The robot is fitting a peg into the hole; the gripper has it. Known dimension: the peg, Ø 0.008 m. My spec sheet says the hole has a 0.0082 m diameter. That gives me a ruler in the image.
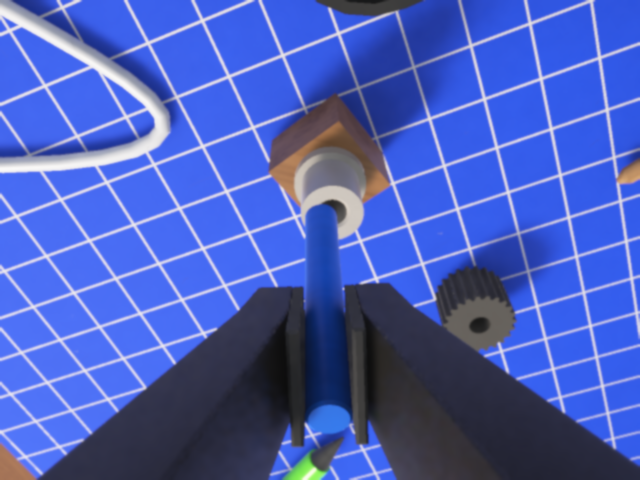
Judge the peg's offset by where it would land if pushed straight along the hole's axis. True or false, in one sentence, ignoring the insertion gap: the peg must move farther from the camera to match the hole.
True, it must move farther from the camera.

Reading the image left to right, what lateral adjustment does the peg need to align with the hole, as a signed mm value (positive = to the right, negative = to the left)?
+3.0 mm

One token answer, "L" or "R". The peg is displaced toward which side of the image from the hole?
L

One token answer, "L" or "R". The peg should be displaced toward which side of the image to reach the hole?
R
